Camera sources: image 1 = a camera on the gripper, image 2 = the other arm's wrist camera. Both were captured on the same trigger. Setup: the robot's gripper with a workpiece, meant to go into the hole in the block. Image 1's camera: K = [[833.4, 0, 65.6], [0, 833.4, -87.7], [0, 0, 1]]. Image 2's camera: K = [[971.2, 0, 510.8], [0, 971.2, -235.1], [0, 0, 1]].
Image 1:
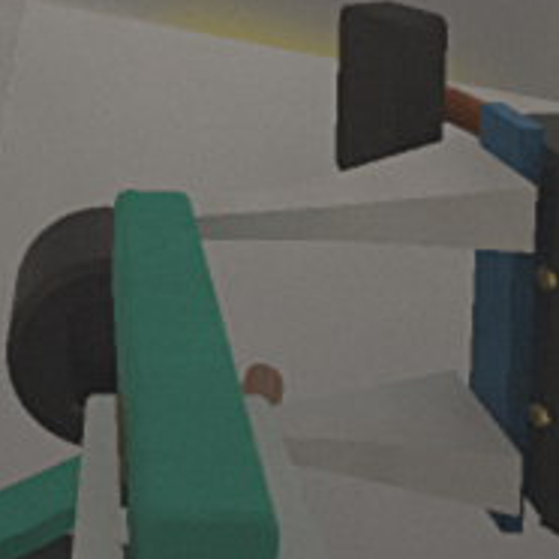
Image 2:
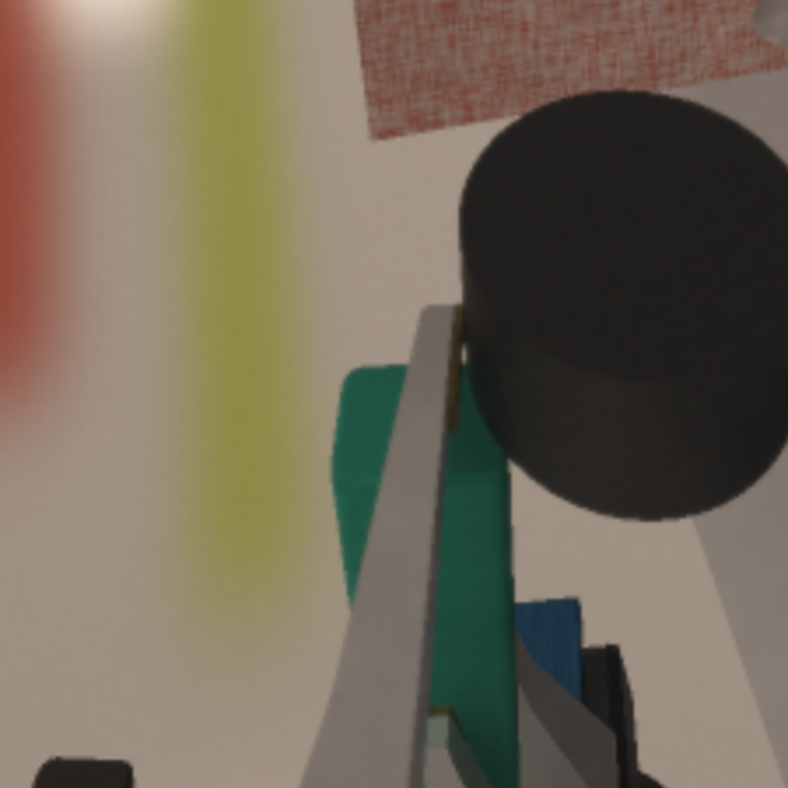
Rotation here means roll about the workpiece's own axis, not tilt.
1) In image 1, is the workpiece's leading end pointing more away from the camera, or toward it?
Away
